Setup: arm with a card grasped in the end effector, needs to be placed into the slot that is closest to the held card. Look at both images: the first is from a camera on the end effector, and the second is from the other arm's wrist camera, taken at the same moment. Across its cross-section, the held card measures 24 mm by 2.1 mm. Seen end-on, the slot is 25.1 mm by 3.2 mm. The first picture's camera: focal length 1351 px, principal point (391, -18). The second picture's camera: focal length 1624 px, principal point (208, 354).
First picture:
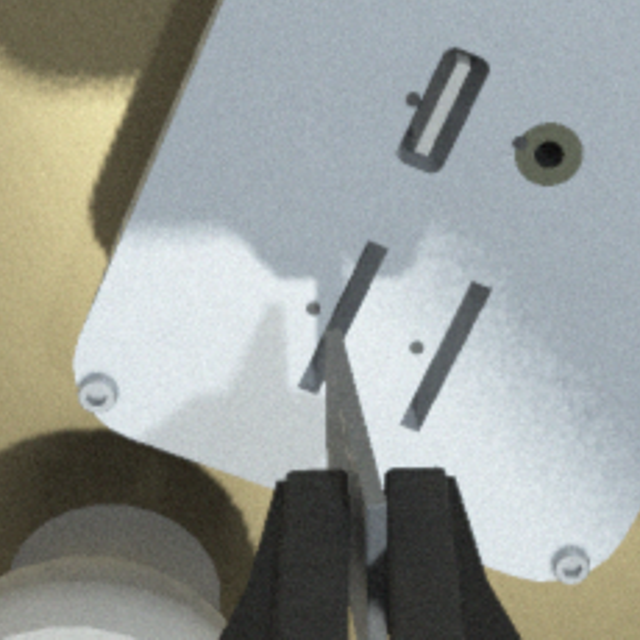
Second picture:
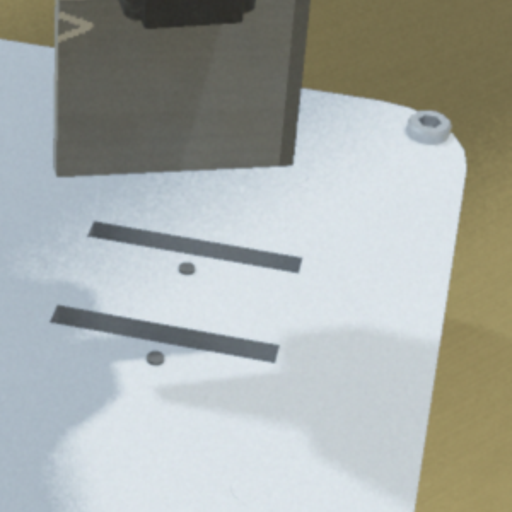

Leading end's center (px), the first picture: (333, 412)
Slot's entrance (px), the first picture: (342, 318)
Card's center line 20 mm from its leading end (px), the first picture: (358, 522)
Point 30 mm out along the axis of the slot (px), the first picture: (340, 449)
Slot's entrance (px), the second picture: (164, 333)
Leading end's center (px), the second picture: (174, 168)
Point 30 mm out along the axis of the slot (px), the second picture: (177, 100)
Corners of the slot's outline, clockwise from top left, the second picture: (57, 304), (280, 344), (275, 363), (49, 322)
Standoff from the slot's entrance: 23 mm
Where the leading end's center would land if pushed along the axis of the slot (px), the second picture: (165, 339)
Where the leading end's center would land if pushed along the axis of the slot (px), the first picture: (336, 318)

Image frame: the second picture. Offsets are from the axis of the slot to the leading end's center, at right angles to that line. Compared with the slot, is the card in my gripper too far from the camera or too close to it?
It's too close to the camera.

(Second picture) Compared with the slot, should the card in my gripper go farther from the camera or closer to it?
It should go farther from the camera.

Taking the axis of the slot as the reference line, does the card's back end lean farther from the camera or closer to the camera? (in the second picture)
Farther

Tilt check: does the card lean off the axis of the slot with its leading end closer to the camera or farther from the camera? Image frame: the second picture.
Closer

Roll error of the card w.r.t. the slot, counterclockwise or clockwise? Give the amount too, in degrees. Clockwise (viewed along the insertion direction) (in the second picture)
24 degrees counterclockwise

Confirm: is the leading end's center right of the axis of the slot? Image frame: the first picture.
No
